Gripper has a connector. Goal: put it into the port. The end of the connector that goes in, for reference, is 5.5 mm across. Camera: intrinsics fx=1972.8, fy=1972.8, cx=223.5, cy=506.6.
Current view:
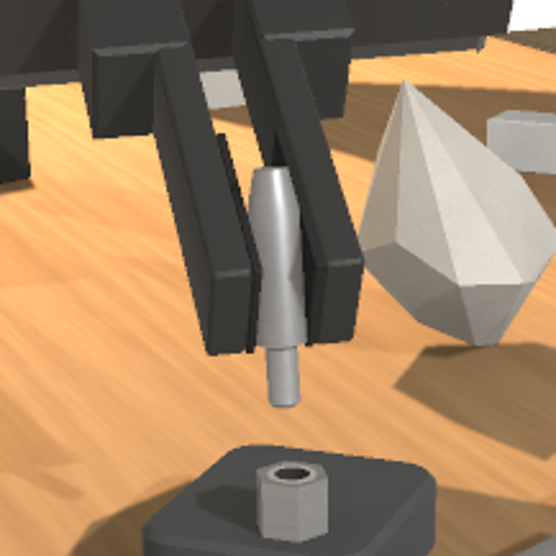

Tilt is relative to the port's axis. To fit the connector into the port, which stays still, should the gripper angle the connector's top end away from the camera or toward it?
Angle the top end 5.6 degrees toward the camera.
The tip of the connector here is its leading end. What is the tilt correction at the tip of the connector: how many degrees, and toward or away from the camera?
5.6° away from the camera
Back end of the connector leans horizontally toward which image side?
Left
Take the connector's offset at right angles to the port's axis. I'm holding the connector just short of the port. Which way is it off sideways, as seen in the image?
Left.
